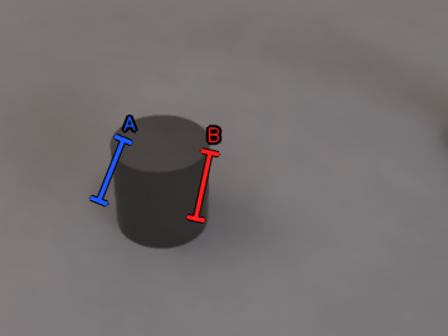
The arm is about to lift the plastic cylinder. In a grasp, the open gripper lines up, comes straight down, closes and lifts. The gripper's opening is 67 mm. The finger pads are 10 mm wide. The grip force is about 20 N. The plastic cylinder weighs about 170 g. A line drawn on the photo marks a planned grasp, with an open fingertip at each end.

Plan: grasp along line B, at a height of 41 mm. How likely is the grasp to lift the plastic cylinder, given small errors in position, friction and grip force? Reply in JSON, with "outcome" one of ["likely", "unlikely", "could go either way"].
{"outcome": "unlikely"}
